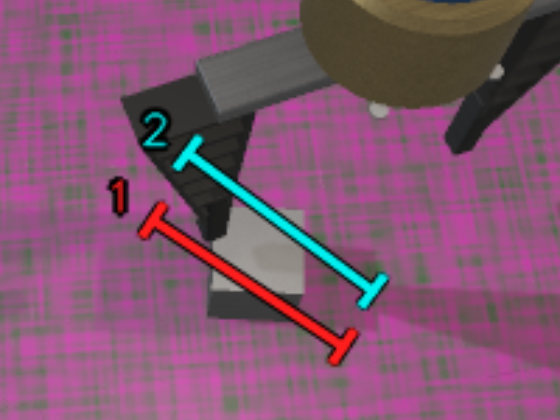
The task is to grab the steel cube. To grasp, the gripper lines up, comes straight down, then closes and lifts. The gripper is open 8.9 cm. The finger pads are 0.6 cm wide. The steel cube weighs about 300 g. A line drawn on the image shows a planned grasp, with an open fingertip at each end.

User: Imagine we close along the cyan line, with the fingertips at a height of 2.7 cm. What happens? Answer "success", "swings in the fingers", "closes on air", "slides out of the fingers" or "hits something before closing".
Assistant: slides out of the fingers
